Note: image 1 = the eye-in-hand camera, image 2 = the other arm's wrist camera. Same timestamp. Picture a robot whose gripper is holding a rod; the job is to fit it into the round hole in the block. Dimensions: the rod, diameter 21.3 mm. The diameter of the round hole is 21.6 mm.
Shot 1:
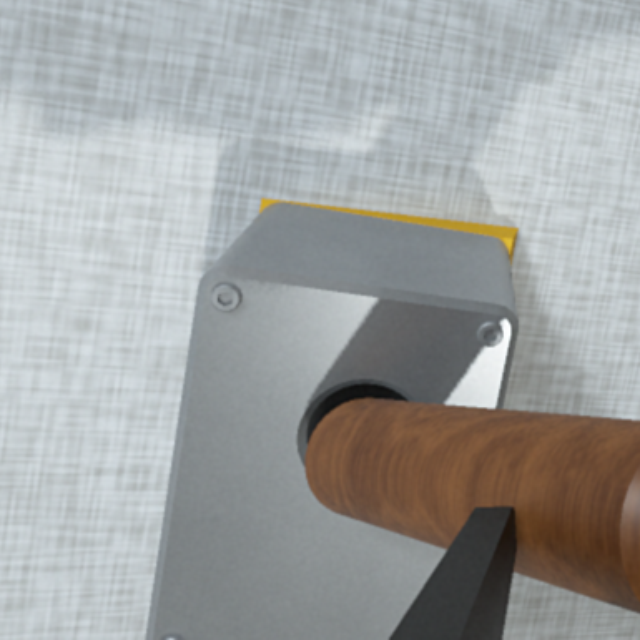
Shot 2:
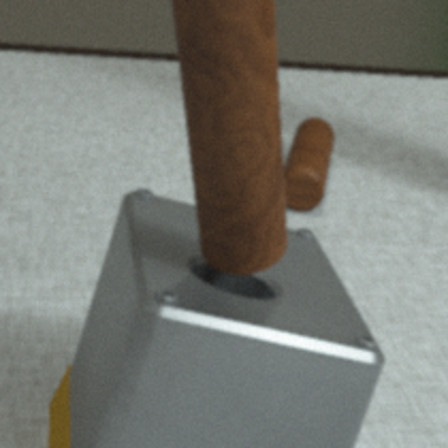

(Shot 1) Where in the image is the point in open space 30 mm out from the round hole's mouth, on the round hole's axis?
(345, 518)
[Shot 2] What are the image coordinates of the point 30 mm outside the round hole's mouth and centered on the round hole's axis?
(272, 163)
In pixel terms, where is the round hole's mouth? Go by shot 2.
(235, 276)
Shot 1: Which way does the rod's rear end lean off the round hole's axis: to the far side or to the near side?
near side
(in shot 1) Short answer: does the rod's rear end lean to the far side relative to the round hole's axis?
no
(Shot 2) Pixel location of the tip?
(244, 249)
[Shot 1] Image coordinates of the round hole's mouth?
(363, 438)
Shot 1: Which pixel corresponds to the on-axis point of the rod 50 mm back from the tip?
(485, 481)
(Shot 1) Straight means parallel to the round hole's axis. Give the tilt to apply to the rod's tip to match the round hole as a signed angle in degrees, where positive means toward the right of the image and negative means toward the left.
+22°
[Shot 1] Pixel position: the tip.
(359, 455)
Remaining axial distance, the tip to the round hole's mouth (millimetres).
7.5 mm
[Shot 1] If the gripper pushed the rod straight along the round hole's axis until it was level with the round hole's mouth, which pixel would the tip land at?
(363, 438)
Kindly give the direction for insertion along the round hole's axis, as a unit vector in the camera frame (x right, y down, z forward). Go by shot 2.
[-0.31, 0.94, 0.17]
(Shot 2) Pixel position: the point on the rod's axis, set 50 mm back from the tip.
(230, 84)
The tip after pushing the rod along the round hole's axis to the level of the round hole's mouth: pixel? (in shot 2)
(235, 277)
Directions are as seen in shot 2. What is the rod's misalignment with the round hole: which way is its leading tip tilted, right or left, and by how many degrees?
Right, 16 degrees
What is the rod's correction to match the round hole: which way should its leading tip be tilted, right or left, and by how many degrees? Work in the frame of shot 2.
Left, 16 degrees
